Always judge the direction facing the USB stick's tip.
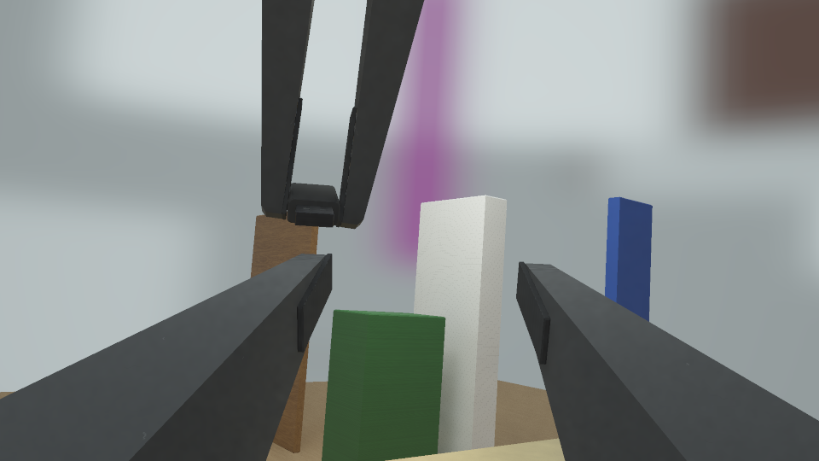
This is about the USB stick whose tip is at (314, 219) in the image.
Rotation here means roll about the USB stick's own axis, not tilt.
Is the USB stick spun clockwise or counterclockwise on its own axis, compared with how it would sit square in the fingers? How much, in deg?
Counterclockwise, 4°

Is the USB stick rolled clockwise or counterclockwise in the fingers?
Counterclockwise
